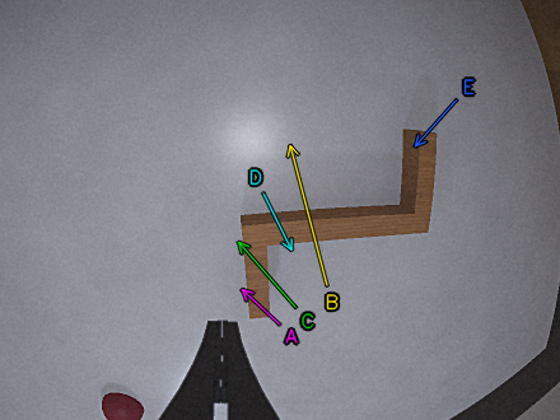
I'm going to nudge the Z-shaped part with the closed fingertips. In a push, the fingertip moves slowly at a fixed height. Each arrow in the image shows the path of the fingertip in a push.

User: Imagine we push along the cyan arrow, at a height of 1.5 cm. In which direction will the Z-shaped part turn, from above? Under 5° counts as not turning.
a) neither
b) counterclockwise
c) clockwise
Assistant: b
